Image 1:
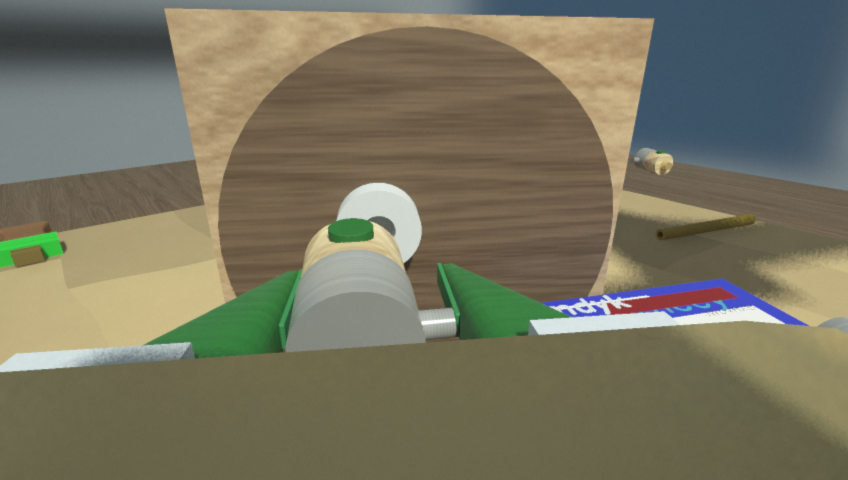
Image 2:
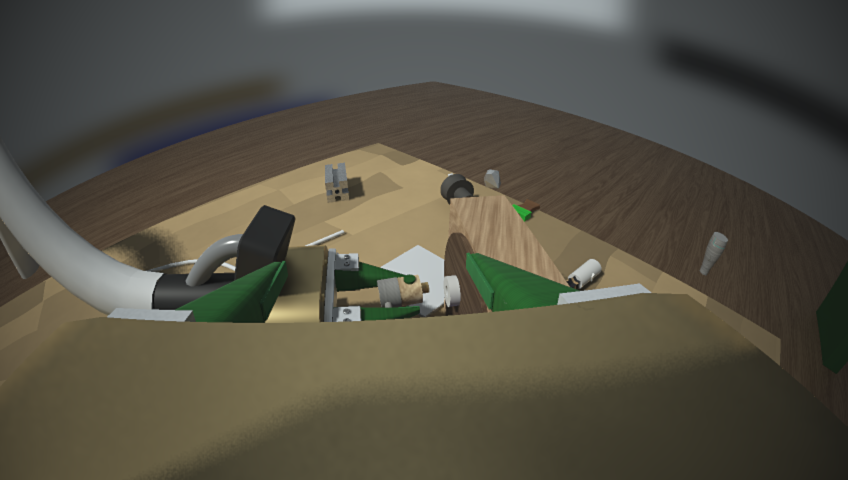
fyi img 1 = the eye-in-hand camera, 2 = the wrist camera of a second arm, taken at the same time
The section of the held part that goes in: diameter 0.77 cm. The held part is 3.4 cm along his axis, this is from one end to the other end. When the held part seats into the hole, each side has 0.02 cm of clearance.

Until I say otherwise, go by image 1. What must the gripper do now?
Swing the held part's back end 3° to the left and 2° toward the viewer, pivoting on its tip. Shift the held part 6 mm to the right. Then push it straight in.
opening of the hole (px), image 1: [379, 232]
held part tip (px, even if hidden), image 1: [353, 250]
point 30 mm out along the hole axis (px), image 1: [381, 292]
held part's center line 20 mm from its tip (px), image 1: [355, 300]
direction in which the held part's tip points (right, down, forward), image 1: [-0.18, -0.43, 0.89]
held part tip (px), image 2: [428, 287]
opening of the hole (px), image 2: [446, 291]
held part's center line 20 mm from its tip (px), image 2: [399, 292]
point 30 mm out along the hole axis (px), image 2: [403, 296]
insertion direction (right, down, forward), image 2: [0.99, -0.08, 0.14]
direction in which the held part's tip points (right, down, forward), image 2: [0.98, -0.15, 0.16]
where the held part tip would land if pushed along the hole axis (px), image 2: [445, 285]
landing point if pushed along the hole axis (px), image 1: [354, 230]
